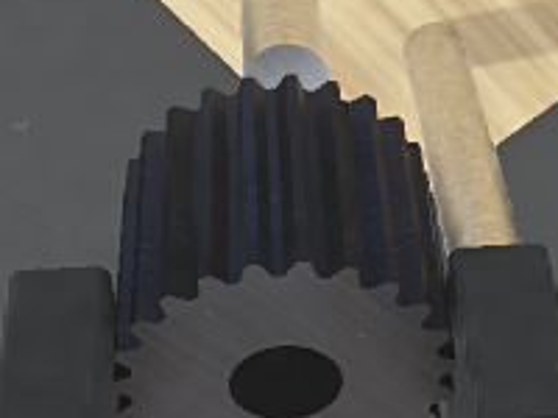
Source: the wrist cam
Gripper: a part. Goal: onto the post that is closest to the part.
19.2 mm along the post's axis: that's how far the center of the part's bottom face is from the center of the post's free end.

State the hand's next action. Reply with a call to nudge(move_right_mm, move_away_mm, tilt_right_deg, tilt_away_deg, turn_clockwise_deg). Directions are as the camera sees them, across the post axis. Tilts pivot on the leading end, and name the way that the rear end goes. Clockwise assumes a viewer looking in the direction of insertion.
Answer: nudge(1.6, -0.3, 0, -9, 0)

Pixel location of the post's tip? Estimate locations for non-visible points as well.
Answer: [286, 81]

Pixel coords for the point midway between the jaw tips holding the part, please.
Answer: [283, 322]

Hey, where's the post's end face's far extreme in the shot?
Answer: [288, 117]

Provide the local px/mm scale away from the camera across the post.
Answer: 8.4

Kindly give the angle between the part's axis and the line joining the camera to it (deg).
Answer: 44°

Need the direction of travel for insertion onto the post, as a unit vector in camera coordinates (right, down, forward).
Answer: [-0.06, -0.47, 0.88]

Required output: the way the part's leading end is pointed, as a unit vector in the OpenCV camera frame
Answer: [-0.06, -0.60, 0.79]

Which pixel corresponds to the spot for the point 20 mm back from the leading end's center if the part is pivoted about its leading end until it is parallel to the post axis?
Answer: [285, 335]

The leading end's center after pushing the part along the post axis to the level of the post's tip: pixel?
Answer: [270, 85]
